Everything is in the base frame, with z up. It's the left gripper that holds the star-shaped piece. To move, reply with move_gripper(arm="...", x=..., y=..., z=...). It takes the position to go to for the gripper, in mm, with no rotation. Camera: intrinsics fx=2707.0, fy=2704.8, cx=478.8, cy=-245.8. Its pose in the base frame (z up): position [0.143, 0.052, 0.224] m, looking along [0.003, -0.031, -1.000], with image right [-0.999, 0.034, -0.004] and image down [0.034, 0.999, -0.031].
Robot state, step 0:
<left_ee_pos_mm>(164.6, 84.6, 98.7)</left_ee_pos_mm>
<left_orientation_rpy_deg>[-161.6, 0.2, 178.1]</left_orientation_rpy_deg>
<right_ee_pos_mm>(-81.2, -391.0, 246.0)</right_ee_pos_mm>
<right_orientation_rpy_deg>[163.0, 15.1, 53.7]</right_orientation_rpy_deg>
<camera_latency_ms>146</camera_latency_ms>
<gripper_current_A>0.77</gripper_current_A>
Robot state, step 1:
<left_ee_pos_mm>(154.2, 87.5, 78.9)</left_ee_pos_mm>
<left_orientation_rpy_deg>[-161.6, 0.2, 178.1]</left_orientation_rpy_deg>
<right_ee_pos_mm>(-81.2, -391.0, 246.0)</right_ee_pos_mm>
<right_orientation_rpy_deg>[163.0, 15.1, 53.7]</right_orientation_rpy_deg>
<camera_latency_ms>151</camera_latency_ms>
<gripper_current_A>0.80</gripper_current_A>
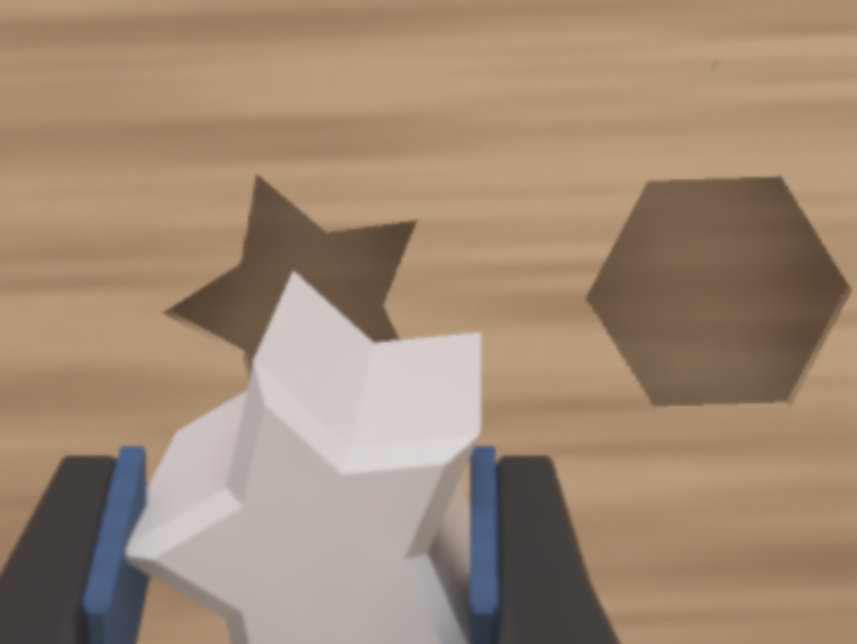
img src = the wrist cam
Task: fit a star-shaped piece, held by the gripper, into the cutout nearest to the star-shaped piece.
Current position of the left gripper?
(154.2, 87.5, 78.9)

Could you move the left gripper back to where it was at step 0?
move_gripper(arm="left", x=164.6, y=84.6, z=98.7)

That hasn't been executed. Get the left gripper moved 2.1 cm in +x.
move_gripper(arm="left", x=175.2, y=87.5, z=78.9)
